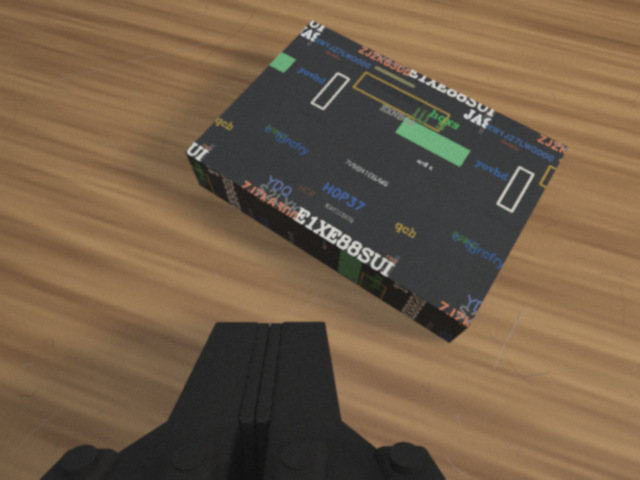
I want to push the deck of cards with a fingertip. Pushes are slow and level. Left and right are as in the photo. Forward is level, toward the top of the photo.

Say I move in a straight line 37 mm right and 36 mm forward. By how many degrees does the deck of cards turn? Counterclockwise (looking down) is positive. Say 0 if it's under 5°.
31

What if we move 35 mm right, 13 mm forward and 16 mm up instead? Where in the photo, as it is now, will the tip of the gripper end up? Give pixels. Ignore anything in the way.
(431, 287)
